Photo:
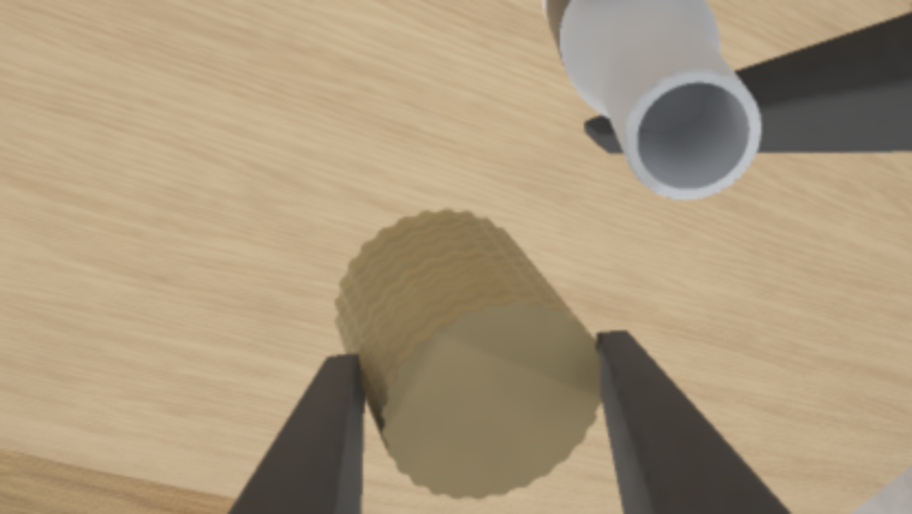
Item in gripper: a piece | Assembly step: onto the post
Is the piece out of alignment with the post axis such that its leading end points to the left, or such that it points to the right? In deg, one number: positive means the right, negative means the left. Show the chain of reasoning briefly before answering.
Leading end at (433, 301)
10 mm back along its center line: (463, 351)
If it were straight, that would be at (435, 358)
The difference has a component of 28.7 px to the right
At about 10.65 px/mm, that's 28.7 / 10.65 = 2.7 mm
Its back end leans asin(2.7 / 10) = 16° that way, so its leading end points to the left
Answer: -16
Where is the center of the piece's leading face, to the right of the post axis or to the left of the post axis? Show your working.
Leading end at (433, 301), post at (693, 137)
Gap along the axis ≈ 2.9 mm
Pushed straight on, it lands at (433, 286)
Its miss has a component of 291.1 px to the left
Scale that way ≈ 9.95 px/mm
Offset = 291.1 / 9.95 = 29.3 mm
Answer: left
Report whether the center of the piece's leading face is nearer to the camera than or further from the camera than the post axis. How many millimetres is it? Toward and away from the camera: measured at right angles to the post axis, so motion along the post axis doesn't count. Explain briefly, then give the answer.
Leading end at (433, 301), post at (693, 137)
Gap along the axis ≈ 2.9 mm
Pushed straight on, it lands at (433, 286)
Its miss has a component of 79.9 px further from the camera
Scale that way ≈ 8.75 px/mm
Offset = 79.9 / 8.75 = 9.1 mm
Answer: further, 9.1 mm
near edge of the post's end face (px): (681, 72)
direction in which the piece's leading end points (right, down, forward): [-0.27, -0.35, 0.90]
